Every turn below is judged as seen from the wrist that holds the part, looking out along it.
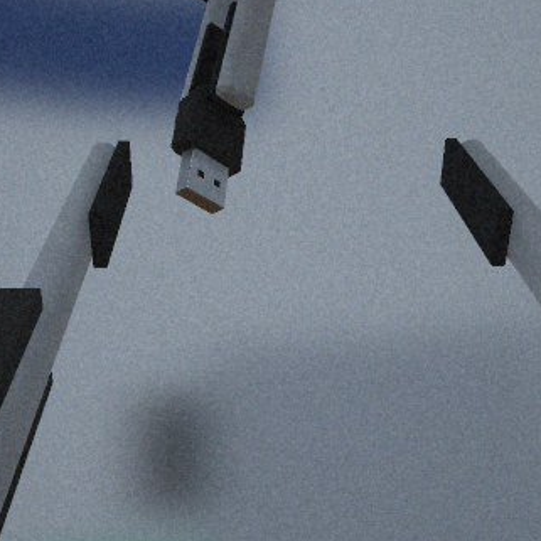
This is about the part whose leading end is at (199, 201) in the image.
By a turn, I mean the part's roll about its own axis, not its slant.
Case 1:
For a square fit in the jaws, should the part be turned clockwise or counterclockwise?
Clockwise
